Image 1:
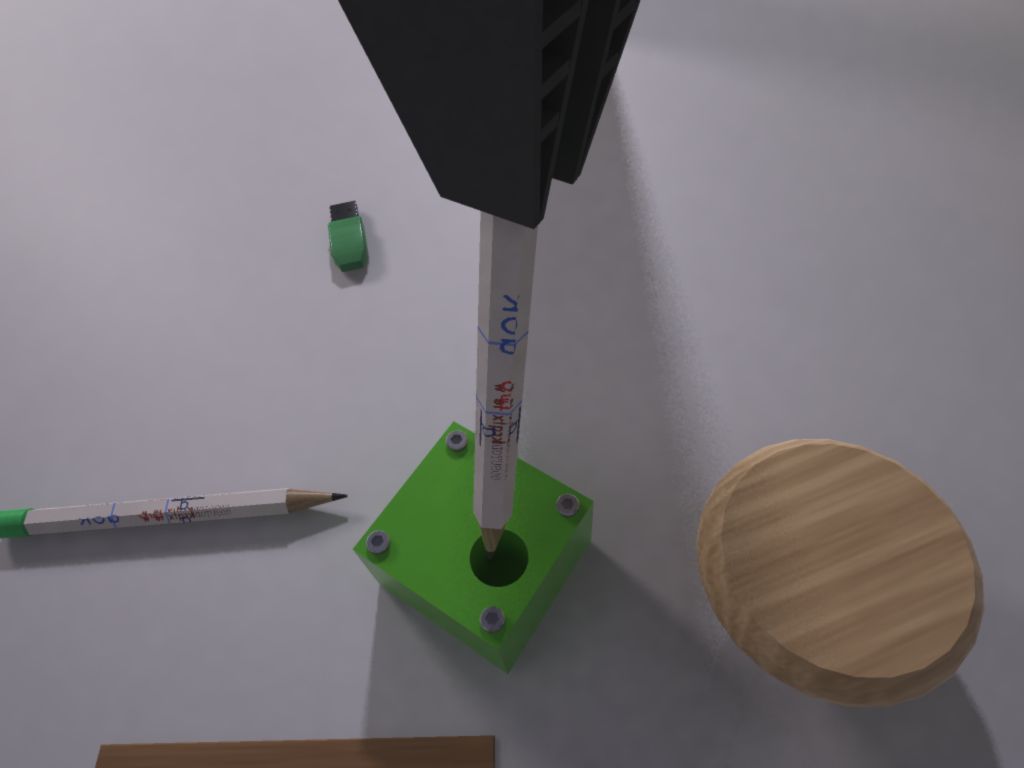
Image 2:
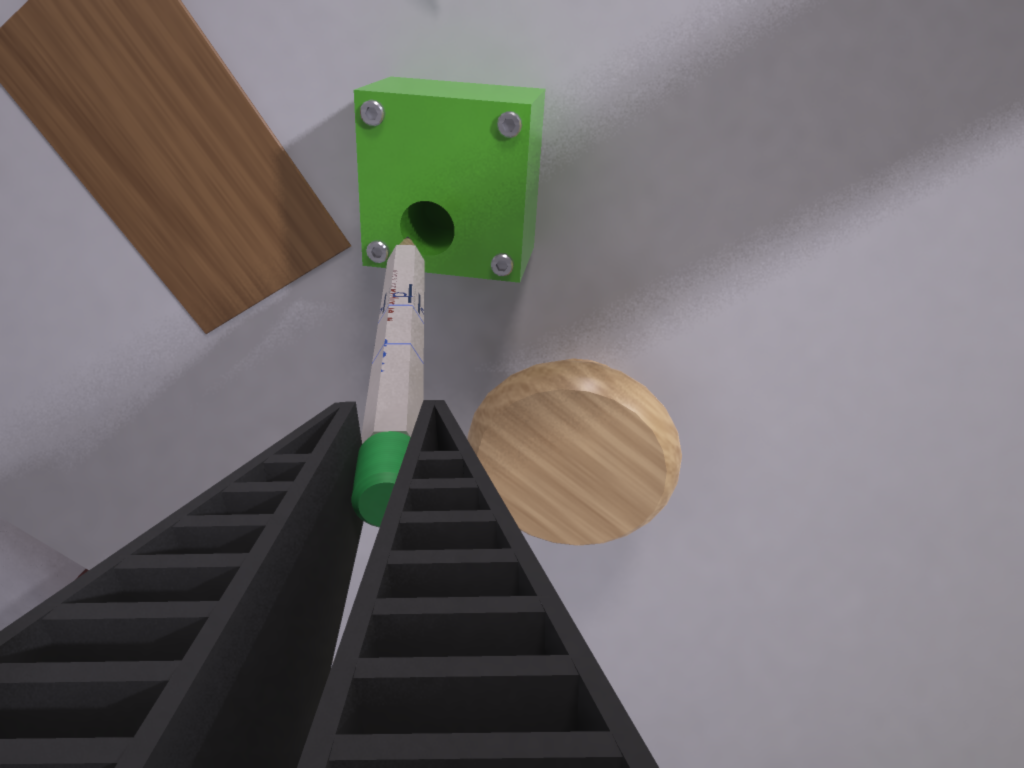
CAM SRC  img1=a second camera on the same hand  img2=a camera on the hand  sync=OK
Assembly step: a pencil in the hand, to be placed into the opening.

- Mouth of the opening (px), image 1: [499, 557]
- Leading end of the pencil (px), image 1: [490, 557]
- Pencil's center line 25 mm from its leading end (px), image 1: [493, 502]
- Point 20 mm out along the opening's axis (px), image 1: [492, 532]
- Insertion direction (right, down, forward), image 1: [0.07, 0.53, 0.84]
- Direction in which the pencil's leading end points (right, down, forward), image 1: [-0.05, 0.71, 0.70]
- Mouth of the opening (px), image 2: [427, 228]
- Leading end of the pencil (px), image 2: [407, 238]
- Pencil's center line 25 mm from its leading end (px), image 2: [405, 266]
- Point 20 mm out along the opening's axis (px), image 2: [408, 250]
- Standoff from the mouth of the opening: 9.2 mm
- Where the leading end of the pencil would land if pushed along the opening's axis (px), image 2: [416, 228]
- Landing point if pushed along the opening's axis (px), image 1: [493, 567]

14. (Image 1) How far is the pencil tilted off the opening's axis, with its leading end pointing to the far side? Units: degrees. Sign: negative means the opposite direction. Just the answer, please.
-11

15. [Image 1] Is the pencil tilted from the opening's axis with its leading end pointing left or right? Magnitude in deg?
10° left

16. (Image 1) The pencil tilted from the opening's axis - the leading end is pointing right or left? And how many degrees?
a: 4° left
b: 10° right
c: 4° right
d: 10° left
d

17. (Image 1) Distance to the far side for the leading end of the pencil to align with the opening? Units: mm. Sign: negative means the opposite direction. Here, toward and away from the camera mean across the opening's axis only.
+2.4

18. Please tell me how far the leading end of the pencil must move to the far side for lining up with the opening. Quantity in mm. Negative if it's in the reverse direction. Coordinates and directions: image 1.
+2.4

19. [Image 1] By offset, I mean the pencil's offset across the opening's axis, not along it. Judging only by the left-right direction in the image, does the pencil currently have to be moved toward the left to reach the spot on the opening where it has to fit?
No

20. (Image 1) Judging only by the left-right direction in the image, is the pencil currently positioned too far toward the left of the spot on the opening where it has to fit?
Yes
